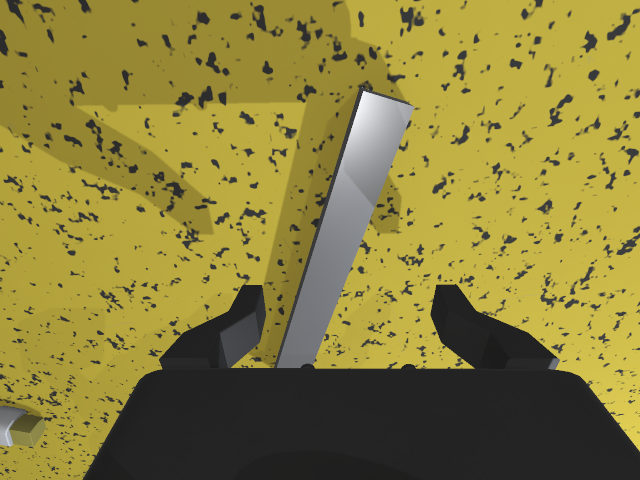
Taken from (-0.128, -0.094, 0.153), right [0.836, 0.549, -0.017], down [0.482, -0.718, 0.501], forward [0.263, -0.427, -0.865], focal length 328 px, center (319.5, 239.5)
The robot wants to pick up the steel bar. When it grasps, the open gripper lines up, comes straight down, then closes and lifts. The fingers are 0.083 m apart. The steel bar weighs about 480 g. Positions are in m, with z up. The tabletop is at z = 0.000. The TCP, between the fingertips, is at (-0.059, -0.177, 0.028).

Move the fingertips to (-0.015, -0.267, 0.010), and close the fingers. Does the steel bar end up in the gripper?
No

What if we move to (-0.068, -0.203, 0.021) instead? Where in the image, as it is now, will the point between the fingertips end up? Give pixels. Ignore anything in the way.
(305, 315)
